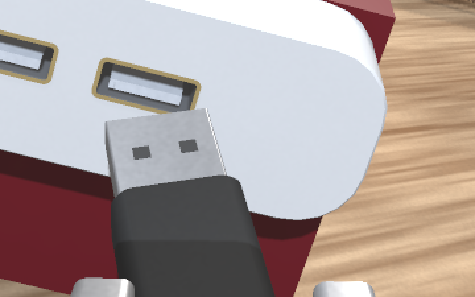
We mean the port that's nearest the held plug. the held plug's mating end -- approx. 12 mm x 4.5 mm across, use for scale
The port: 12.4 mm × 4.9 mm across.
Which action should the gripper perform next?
Swing the held plug's rear end 15° left and 14° closer to the camera, pivoting on its leading end. Turn it 15° clockwise, as seen from its rear end. Move the held plug 2 mm left and 3 mm farther from the camera. Then guide it straight in.
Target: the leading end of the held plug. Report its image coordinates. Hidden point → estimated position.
[156, 126]
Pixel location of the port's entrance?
[146, 89]
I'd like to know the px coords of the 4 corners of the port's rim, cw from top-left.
[104, 60], [197, 84], [187, 116], [95, 93]
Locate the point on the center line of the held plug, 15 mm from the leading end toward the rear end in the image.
[180, 229]
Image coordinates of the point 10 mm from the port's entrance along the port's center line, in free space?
[140, 129]
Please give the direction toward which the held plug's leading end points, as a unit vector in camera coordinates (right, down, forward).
[-0.22, -0.55, 0.80]
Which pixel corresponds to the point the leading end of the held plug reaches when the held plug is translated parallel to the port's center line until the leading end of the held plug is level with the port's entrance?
[163, 69]
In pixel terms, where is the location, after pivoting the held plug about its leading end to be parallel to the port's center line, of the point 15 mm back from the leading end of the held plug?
[146, 202]
